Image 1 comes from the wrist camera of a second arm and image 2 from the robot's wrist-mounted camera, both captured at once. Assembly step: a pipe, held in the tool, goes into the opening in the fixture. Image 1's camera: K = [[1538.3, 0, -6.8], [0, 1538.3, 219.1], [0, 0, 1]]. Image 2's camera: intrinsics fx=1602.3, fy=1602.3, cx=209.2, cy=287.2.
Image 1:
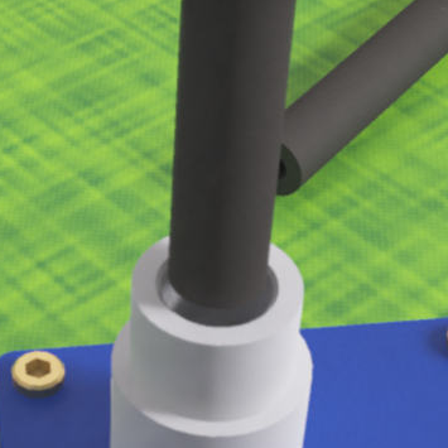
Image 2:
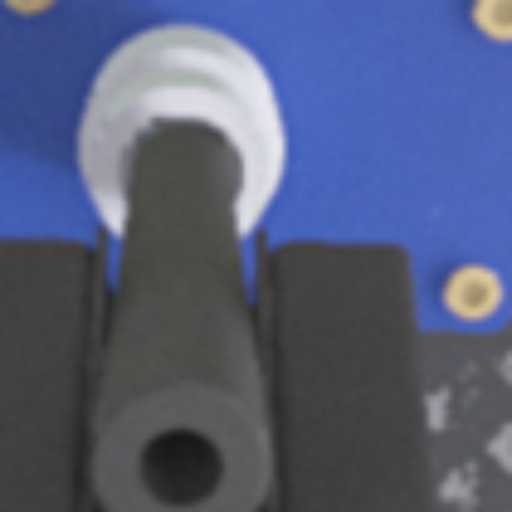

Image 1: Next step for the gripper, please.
It's lined up and straight, so guide it straight in.
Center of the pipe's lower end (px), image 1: [217, 274]
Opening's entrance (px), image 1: [216, 284]
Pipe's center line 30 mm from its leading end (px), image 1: [234, 44]
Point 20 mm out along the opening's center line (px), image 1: [227, 138]
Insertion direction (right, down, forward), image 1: [0.04, 0.75, 0.65]
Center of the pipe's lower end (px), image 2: [180, 174]
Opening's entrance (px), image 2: [180, 174]
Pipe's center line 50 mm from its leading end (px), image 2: [180, 330]
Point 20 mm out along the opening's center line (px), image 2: [180, 224]
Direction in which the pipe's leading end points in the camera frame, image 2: [-0.02, -0.30, 0.95]
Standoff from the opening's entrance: 1.2 mm
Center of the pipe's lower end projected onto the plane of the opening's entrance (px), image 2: [180, 172]
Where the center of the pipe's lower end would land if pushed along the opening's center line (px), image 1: [216, 282]
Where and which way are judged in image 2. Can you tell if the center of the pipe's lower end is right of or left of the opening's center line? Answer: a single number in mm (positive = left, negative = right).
0.0
